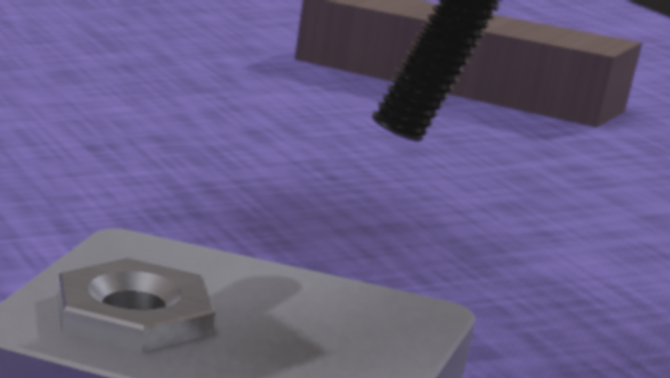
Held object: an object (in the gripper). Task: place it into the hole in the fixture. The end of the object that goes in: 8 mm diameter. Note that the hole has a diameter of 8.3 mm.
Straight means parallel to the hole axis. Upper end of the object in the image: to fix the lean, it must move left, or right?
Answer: left
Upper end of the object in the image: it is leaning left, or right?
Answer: right
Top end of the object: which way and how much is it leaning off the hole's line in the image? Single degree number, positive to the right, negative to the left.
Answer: 20°
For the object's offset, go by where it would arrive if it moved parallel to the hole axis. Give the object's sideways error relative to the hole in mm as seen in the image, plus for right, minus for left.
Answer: +30.7 mm
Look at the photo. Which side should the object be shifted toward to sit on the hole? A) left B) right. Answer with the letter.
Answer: A
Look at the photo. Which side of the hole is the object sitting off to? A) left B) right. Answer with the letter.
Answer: B
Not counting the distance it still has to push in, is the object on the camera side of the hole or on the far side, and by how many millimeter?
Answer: On the far side, 29.9 mm.
